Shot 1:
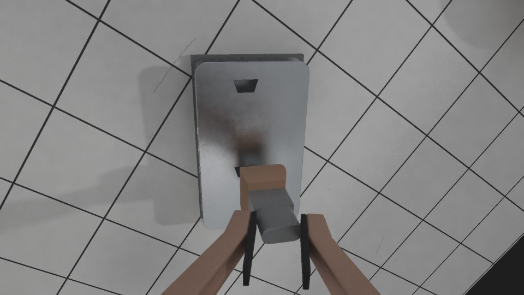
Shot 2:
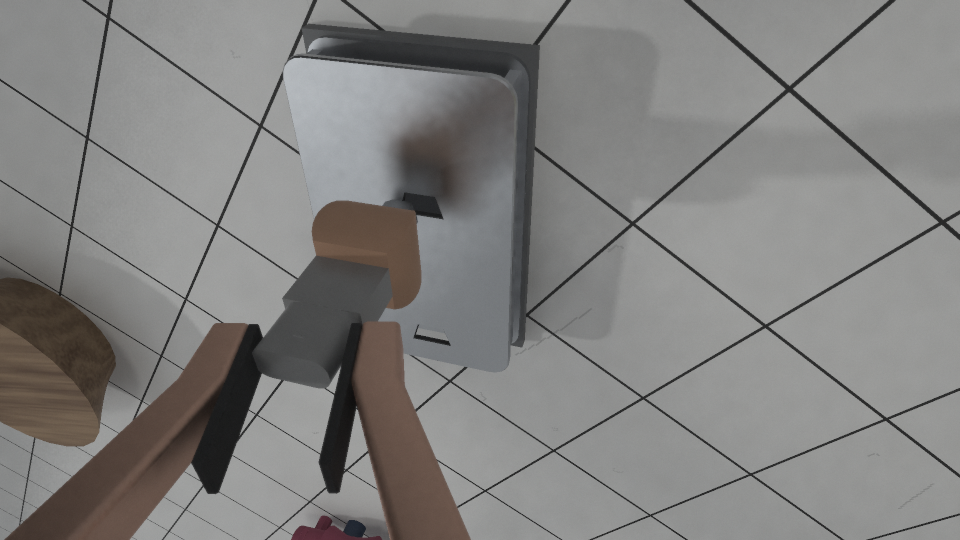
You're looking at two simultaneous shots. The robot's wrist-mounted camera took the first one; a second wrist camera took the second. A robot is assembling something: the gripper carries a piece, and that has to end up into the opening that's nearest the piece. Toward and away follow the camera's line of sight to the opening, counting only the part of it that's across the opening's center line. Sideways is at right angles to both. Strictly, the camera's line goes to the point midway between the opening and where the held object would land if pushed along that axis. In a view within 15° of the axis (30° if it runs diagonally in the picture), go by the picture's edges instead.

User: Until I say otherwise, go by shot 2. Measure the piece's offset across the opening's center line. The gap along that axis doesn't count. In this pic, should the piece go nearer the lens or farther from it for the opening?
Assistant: Nearer

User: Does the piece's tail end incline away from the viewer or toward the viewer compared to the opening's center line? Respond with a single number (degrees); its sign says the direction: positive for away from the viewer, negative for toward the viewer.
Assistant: 0
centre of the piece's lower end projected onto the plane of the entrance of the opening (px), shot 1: (254,169)
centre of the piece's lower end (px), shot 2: (402,206)
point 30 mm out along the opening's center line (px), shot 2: (377,271)
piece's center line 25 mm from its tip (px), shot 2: (365,259)
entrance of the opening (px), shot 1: (245,171)
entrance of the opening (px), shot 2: (420,205)
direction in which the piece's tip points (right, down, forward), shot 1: [-0.21, -0.39, 0.90]
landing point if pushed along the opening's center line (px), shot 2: (402,206)
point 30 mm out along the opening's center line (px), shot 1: (255,198)
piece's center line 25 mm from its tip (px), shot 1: (263,190)
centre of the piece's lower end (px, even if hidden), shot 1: (254,169)
